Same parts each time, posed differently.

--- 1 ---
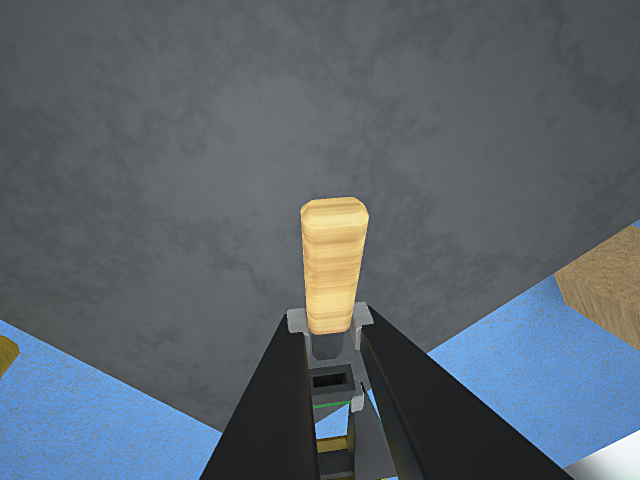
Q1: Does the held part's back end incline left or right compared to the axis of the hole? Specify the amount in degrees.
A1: 1 degree left

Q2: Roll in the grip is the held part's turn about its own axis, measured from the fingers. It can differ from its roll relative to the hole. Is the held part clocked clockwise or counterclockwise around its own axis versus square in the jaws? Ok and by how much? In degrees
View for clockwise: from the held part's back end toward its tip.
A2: 0 degrees

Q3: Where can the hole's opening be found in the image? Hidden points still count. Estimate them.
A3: (329, 379)

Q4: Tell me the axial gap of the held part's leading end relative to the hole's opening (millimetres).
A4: 17.0

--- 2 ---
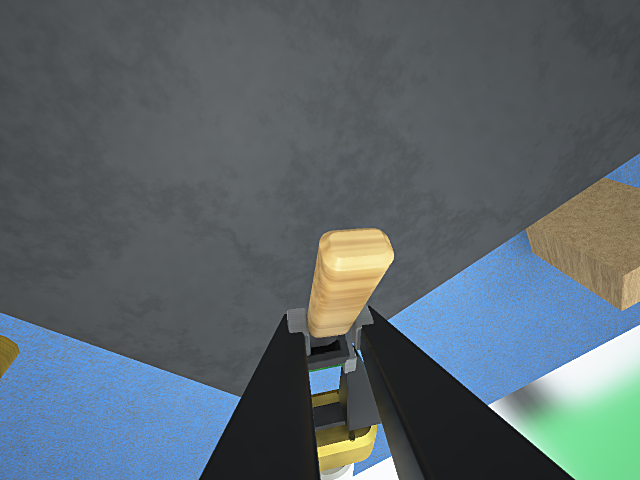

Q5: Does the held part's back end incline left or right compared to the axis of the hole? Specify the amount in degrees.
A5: 2 degrees right

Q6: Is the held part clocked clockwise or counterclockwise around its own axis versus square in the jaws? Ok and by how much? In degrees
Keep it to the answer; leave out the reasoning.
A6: 2 degrees counterclockwise

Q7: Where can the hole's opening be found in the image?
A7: (323, 347)

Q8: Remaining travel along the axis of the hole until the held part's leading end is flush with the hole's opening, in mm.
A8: Unclear when looking along the axis: about 2 to 18 mm. A side view would help.

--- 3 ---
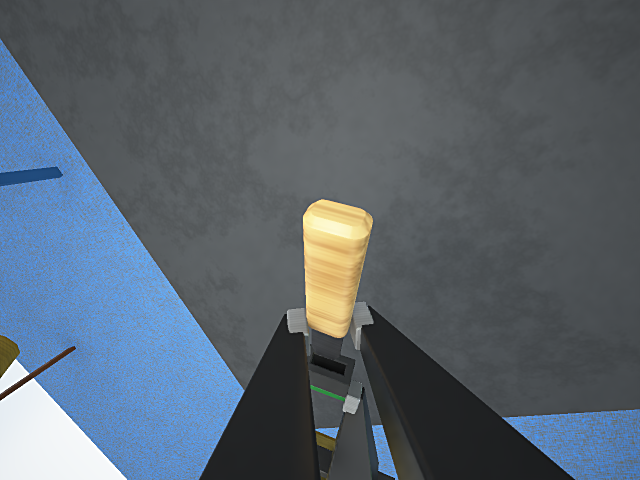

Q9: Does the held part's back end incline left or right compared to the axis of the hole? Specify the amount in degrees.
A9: 0 degrees

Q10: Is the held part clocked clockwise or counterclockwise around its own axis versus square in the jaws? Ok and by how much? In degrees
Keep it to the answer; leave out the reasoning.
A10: 29 degrees clockwise

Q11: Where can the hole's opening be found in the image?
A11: (328, 363)

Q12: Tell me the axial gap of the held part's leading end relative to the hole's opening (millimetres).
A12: 6.9

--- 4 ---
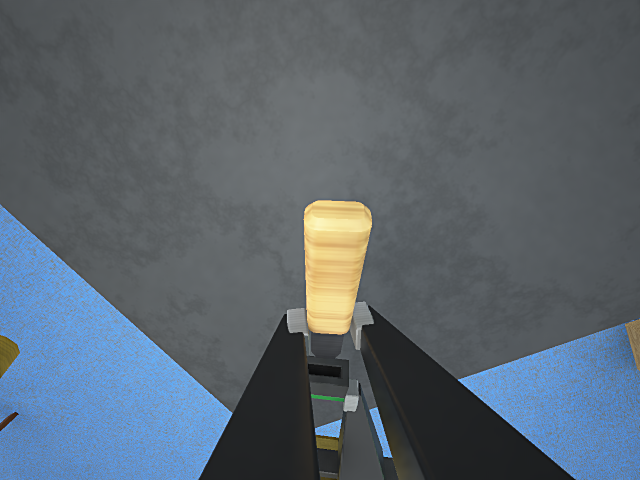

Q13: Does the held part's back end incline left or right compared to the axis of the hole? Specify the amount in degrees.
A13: 0 degrees

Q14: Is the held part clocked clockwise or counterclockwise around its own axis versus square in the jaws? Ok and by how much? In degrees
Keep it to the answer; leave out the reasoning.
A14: 10 degrees clockwise

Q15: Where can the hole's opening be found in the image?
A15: (324, 370)

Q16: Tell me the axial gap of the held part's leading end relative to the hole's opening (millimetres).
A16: 11.1

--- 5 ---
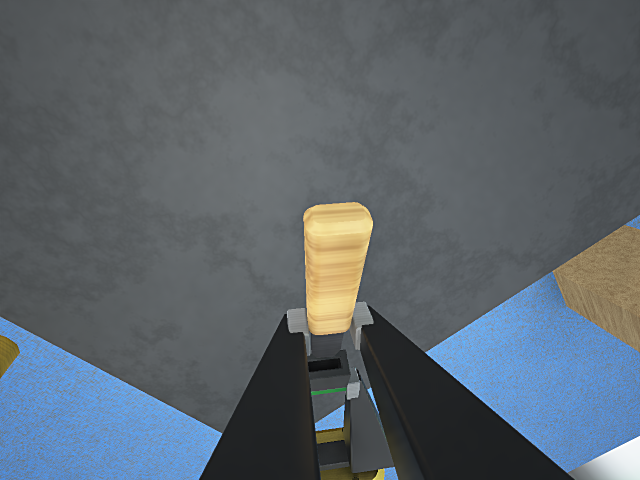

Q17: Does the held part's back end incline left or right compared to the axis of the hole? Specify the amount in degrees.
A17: 0 degrees

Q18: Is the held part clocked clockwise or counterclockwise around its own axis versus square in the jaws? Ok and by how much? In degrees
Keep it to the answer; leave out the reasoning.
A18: 0 degrees

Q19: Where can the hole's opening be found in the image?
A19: (324, 364)

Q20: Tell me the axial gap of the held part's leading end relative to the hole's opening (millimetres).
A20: 11.3

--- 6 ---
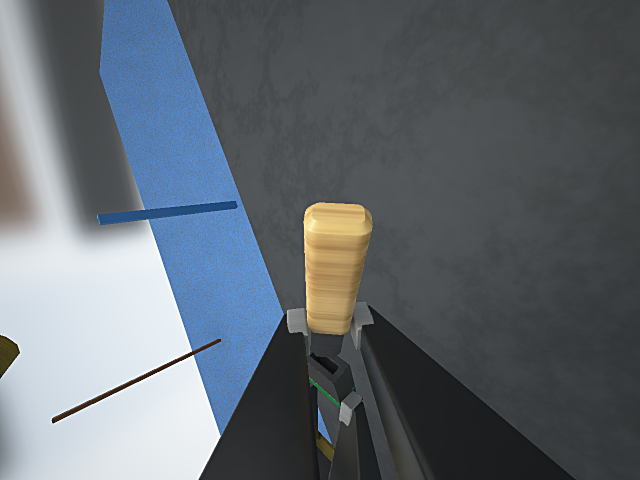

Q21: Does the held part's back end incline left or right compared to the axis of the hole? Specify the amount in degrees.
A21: 8 degrees right

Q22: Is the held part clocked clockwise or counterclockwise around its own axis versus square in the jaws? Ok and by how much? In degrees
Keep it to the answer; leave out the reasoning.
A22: 11 degrees clockwise

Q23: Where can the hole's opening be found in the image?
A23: (324, 360)

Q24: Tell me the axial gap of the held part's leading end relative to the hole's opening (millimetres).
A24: 14.3
